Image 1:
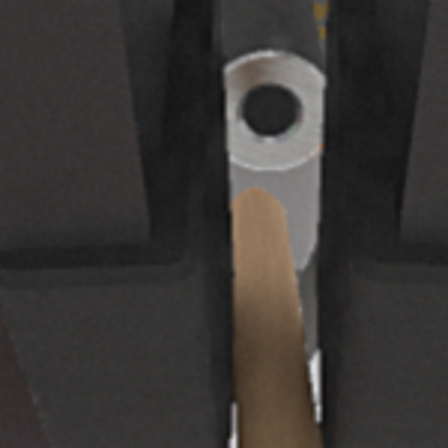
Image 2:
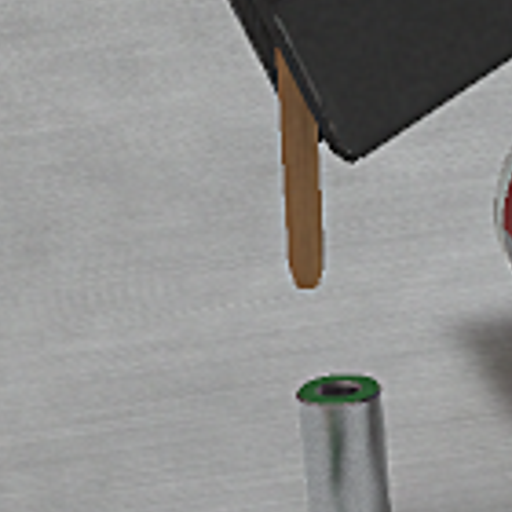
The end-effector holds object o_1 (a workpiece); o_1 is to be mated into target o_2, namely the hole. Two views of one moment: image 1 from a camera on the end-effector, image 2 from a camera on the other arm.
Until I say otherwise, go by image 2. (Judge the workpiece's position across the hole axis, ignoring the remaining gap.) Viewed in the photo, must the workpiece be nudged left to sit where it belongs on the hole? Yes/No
No
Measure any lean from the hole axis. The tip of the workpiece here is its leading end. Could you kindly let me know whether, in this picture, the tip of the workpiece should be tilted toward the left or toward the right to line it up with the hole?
The tip should be tilted toward the right.
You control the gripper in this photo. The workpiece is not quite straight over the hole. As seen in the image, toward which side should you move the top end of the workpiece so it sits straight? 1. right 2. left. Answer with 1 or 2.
2
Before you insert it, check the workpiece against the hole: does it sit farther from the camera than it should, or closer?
Farther
